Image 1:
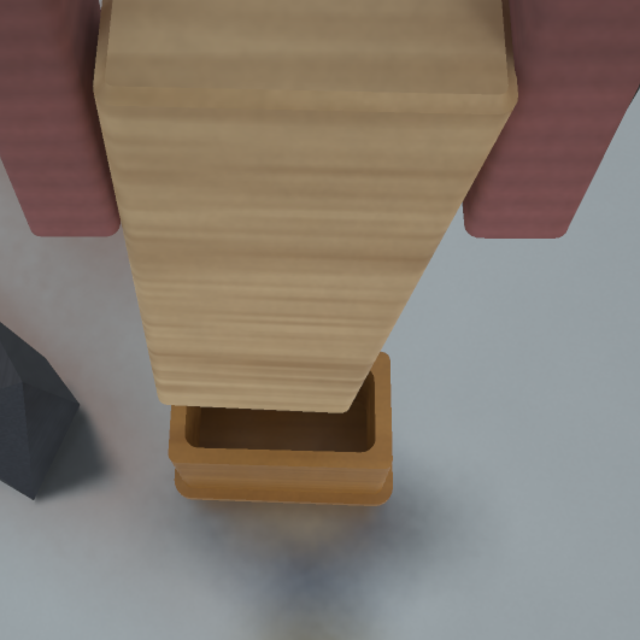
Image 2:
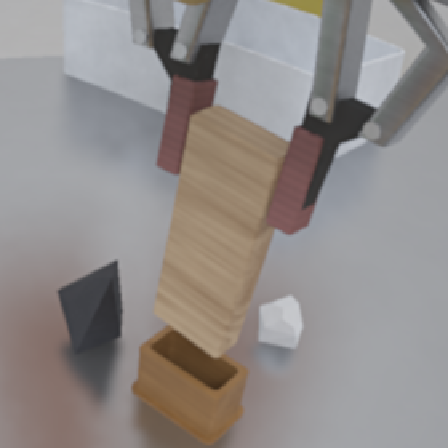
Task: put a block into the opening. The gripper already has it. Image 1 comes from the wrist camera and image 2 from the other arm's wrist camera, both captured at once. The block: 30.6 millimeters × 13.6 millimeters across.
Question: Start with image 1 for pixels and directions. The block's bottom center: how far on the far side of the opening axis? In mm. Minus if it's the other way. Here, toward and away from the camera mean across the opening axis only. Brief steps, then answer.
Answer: Image 1: bottom at x=254, y=370, opening at x=279, y=406
Image 2: bottom at x=194, y=327, opening at x=194, y=358
Let g be the gap along the axis, d the offset away from image 1's camera, and s the offset to the right in image 1
s ≈ -3.3 mm
In image 1 it looks 6.3 mm out along the axis: 0.28 g + 0.96 d + 0.04 s = 6.3
In image 2 it looks 11.2 mm out along the axis: 0.71 g + 0.65 d - 0.27 s = 11.2
Solving: g = 11.4 mm, d = 3.4 mm
=> +3.4
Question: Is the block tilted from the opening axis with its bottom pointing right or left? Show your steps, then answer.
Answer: Bottom at x=254, y=370
50 mm back along its center line: x=274, y=229
If it were straight, that would be at x=228, y=225
The difference has a component of 44.5 px right
At about 9.22 px/mm, that's 44.5 / 9.22 = 4.8 mm
Its top leans asin(4.8 / 50) = 6° that way, so its bottom points left
=> Left
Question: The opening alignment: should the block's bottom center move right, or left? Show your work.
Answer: Bottom at x=254, y=370, opening at x=279, y=406
Gap along the axis ≈ 11.5 mm
Pushed straight in, it lands at x=257, y=391
Its miss has a component of 19.1 px left
Scale that way ≈ 5.79 px/mm
Offset = 19.1 / 5.79 = 3.3 mm
=> Right
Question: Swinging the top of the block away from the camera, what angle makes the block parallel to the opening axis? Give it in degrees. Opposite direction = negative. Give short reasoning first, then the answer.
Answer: Bottom at x=254, y=370
50 mm back along its center line: x=274, y=229
If it were straight, that would be at x=228, y=225
The difference has a component of 9.7 px toward the camera
At about 8.14 px/mm, that's 9.7 / 8.14 = 1.2 mm
Its top leans asin(1.2 / 50) = 1° that way, so its bottom points away from the camera
=> +1
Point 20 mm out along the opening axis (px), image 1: x=275, y=370
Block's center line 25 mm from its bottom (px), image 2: x=207, y=277
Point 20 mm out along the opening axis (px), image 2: x=200, y=318
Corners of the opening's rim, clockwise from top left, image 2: x=148, y=347, x=173, y=327, x=240, y=370, x=216, y=392
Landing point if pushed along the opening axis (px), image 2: x=190, y=350
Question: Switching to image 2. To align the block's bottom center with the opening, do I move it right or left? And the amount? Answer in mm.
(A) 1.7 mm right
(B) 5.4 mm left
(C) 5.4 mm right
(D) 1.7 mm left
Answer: A
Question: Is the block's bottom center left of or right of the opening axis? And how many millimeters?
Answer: 1.7 mm left
